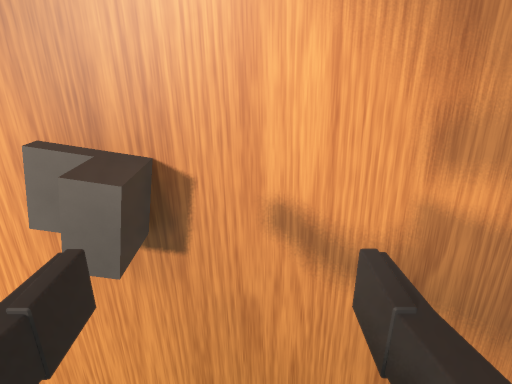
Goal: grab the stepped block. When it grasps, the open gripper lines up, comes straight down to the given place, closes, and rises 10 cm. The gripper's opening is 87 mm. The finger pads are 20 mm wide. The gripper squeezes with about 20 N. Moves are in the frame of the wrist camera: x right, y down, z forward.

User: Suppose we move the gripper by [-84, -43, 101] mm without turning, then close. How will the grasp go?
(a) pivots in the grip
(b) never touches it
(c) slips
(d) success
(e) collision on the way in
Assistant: d

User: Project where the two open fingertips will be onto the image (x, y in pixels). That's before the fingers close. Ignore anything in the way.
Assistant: [37, 168] and [175, 168]

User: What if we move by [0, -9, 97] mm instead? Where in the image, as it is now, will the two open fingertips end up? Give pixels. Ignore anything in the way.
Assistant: [168, 224] and [308, 224]

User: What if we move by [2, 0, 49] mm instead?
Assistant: [147, 252] and [329, 251]

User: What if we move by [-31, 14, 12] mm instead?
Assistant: [22, 310] and [261, 310]

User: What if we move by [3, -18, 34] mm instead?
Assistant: [137, 215] and [338, 215]
